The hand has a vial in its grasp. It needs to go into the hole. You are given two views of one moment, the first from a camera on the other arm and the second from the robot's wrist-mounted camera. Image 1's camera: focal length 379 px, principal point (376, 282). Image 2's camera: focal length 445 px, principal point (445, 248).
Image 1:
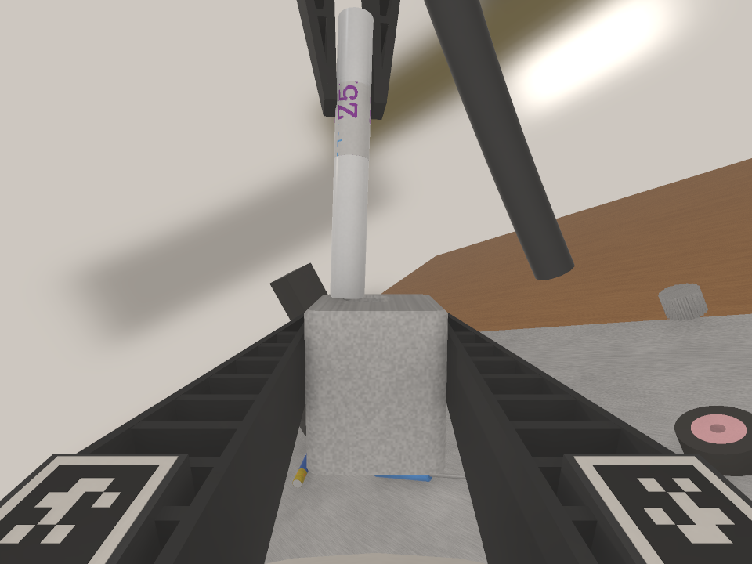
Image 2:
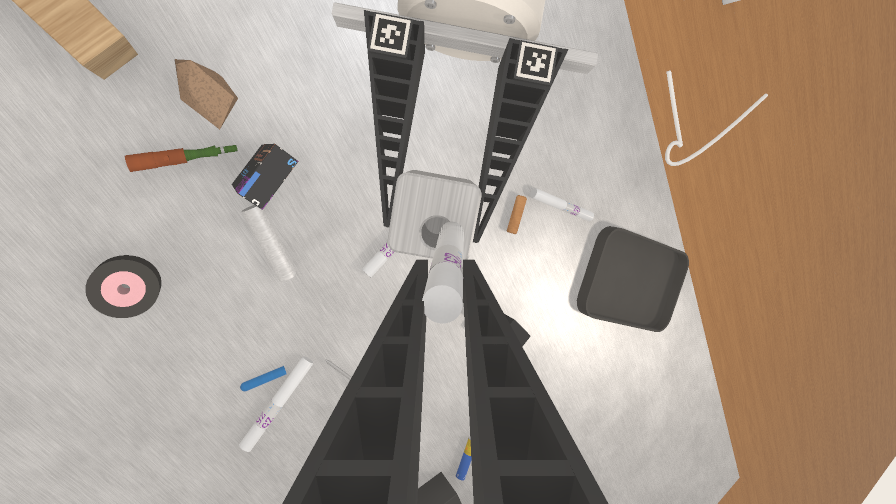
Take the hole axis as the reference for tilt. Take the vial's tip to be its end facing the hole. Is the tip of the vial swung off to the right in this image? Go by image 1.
No.
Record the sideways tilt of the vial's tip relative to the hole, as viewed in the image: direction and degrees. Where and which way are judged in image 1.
Left, 2°
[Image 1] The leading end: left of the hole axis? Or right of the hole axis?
Left
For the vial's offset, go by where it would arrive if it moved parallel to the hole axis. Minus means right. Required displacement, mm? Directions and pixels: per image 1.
-7 mm
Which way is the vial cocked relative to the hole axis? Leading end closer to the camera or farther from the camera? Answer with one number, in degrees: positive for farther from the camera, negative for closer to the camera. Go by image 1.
-4
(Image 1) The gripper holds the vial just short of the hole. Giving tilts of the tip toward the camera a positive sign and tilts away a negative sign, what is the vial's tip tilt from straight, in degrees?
+4°
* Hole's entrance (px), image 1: (368, 298)
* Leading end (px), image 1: (347, 297)
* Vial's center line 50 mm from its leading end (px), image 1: (352, 134)
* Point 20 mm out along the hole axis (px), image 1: (368, 234)
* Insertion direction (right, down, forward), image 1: [0.00, 1.00, 0.09]
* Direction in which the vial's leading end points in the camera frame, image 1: [-0.03, 1.00, 0.03]
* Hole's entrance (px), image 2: (436, 233)
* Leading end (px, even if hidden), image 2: (451, 232)
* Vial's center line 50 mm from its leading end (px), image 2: (447, 265)
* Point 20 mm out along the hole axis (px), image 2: (435, 241)
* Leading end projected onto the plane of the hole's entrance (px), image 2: (451, 232)
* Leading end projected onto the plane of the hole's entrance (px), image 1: (347, 299)
